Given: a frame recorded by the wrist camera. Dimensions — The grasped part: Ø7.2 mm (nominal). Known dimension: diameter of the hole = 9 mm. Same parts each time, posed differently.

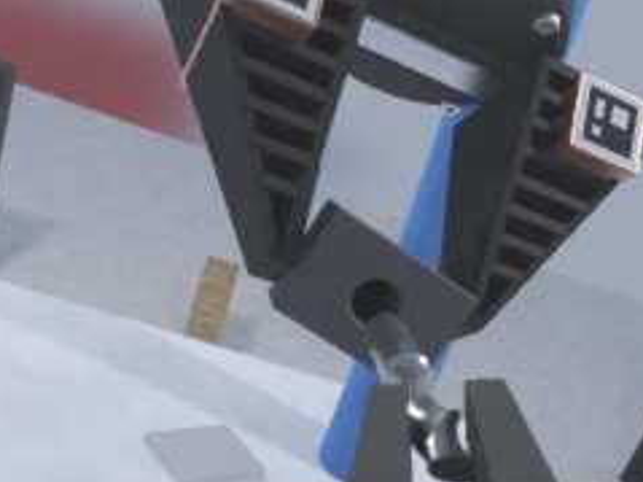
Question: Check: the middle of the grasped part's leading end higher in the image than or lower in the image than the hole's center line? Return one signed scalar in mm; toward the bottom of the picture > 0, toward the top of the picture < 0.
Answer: 3.8
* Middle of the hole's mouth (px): (376, 303)
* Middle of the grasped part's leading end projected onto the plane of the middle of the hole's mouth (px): (377, 324)

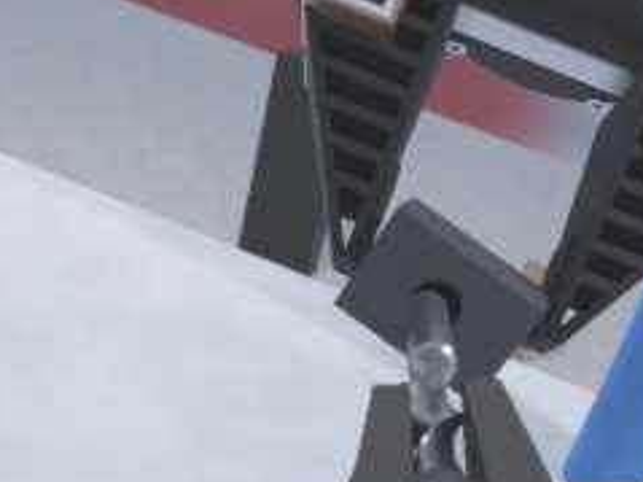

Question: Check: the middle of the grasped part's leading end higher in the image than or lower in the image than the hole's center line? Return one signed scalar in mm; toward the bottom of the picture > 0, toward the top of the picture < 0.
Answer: 0.3
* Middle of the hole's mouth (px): (435, 306)
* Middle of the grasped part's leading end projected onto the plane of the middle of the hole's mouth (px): (427, 308)

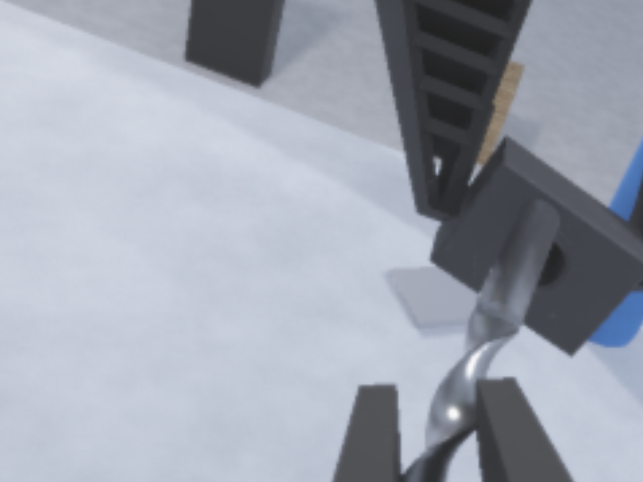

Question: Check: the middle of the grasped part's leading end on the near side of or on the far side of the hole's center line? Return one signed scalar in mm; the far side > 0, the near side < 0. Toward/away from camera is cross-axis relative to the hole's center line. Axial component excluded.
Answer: -9.4
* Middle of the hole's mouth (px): (538, 263)
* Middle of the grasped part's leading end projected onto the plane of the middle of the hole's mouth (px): (537, 210)

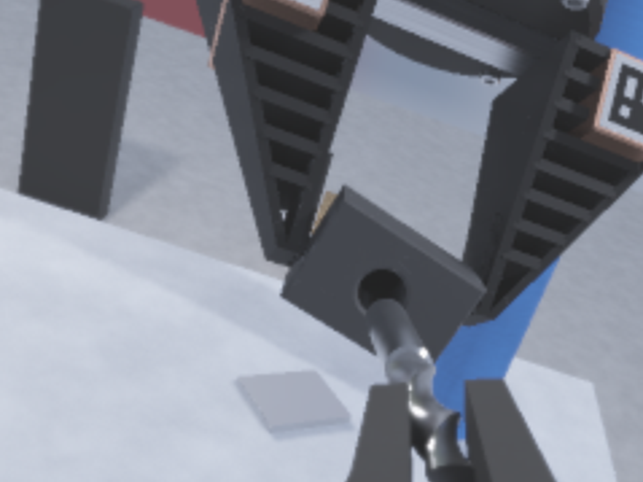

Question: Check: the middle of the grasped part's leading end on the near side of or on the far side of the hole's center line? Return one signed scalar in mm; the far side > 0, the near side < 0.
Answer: 2.3
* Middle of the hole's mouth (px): (382, 293)
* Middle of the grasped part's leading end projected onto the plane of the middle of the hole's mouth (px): (383, 305)
